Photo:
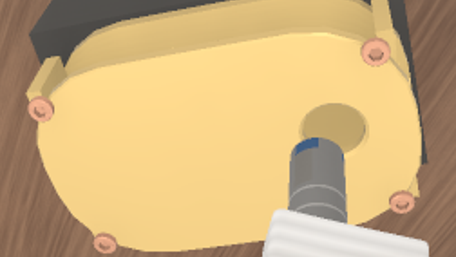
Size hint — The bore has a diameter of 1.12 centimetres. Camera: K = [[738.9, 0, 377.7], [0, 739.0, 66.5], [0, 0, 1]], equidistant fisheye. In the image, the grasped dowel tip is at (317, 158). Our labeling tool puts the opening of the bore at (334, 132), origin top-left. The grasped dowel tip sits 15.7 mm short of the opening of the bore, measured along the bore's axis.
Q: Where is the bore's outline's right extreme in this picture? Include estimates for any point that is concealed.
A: (365, 131)
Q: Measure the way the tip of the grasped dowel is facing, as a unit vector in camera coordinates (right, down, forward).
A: [-0.07, -0.53, 0.84]
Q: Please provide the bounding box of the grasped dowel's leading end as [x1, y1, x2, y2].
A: [290, 137, 344, 179]
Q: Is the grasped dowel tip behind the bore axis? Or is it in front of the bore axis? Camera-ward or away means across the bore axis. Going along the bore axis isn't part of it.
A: in front
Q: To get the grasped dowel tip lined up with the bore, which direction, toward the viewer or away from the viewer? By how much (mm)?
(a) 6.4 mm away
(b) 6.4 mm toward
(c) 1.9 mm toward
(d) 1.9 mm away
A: a
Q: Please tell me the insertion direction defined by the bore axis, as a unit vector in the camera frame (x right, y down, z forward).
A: [-0.07, -0.51, 0.86]
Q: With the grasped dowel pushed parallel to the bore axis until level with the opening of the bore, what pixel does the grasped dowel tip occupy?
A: (316, 102)
